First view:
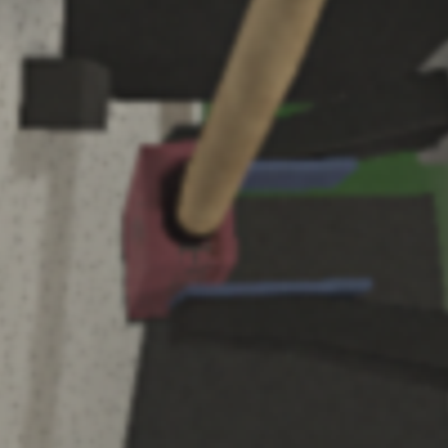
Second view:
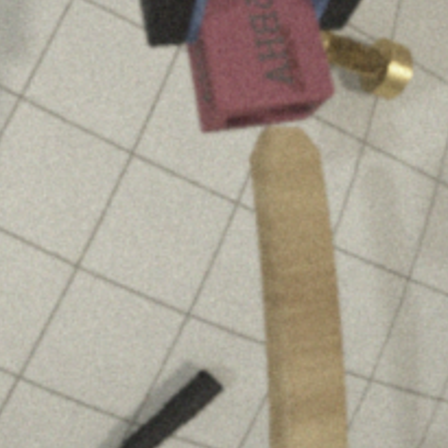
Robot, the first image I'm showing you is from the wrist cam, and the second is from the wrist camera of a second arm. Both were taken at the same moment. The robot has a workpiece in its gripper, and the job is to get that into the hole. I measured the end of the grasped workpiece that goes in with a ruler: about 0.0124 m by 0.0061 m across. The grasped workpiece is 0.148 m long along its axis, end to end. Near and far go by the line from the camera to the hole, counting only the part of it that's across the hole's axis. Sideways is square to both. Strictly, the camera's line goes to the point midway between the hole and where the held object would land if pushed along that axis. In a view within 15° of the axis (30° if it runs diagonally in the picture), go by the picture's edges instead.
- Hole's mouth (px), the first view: (187, 201)
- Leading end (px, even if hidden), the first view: (199, 203)
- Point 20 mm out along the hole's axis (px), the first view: (204, 156)
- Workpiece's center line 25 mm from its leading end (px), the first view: (231, 133)
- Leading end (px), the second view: (281, 130)
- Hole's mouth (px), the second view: (267, 115)
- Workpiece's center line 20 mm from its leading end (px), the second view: (297, 256)
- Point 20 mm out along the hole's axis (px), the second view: (288, 238)
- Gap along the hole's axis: 0.3 cm
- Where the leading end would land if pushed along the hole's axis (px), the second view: (277, 111)
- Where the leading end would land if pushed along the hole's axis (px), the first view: (197, 209)
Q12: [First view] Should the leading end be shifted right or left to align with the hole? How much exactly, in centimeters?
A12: Left, 0.2 cm
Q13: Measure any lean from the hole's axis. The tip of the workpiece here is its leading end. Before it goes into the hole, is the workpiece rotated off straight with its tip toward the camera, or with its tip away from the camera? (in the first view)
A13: It's rotated with its tip toward the camera.
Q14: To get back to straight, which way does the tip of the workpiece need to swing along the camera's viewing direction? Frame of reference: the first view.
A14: Away from the camera
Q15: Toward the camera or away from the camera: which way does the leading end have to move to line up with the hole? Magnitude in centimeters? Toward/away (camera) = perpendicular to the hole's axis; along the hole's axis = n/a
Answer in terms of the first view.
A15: Away, 0.1 cm
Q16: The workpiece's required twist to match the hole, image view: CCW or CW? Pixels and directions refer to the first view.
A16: CCW
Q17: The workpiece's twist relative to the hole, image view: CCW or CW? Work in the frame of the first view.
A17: CW
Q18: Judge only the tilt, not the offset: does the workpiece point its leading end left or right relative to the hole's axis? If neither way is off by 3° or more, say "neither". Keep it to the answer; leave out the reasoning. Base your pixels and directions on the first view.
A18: neither
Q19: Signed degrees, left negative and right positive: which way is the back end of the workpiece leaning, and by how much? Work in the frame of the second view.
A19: -3°
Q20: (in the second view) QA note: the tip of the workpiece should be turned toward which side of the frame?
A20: Left
